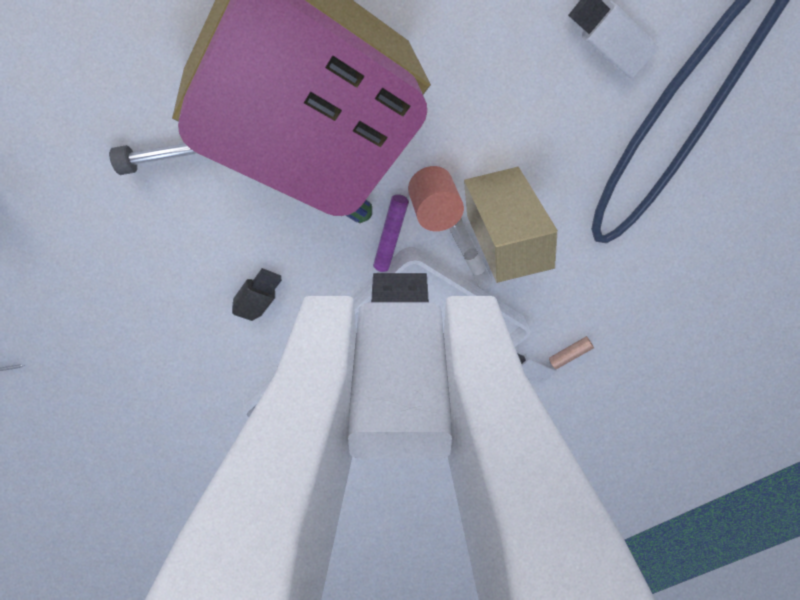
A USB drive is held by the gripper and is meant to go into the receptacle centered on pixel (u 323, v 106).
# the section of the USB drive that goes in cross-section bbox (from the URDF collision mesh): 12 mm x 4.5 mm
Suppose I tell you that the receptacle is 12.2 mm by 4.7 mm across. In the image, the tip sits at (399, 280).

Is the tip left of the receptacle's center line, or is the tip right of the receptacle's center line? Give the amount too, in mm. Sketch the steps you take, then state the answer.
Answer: Tip at (399, 280), receptacle at (323, 106)
Gap along the axis ≈ 85.3 mm
Pushed straight in, it lands at (354, 106)
Its miss has a component of 30.8 px right
Scale that way ≈ 3.03 px/mm
Offset = 30.8 / 3.03 = 10.2 mm
Answer: Right, 10.2 mm
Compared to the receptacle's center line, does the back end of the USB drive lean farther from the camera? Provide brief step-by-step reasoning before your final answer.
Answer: If it were straight, the USB drive would be seen about 44° from end-on
It's seen about 37° from end-on
Its back end leans 44 - 37 = 7° closer to the camera, so its tip points farther from the camera
Answer: No
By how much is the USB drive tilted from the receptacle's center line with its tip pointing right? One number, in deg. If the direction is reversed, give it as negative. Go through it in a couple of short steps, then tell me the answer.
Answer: Tip at (399, 280)
30 mm back along its center line: (399, 379)
If it were straight, that would be at (428, 389)
The difference has a component of 26.2 px left
At about 5.45 px/mm, that's 26.2 / 5.45 = 4.8 mm
Its back end leans asin(4.8 / 30) = 9° that way, so its tip points right
Answer: 9
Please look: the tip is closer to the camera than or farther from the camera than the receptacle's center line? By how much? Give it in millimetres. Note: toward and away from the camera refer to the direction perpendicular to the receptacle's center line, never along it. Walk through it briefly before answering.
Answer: Tip at (399, 280), receptacle at (323, 106)
Gap along the axis ≈ 85.3 mm
Pushed straight in, it lands at (354, 106)
Its miss has a component of 5.9 px farther from the camera
Scale that way ≈ 2.9 px/mm
Offset = 5.9 / 2.9 = 2.0 mm
Answer: Farther, 2.0 mm
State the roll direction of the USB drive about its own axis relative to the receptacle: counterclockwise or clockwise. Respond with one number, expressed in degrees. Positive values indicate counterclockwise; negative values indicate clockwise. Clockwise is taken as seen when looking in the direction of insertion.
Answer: 36
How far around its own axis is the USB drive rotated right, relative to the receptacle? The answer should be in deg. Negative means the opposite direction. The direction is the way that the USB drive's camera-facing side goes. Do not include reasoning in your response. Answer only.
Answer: -36
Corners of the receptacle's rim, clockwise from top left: (310, 91), (342, 110), (335, 121), (303, 103)
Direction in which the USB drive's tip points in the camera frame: [0.00, -0.63, 0.78]
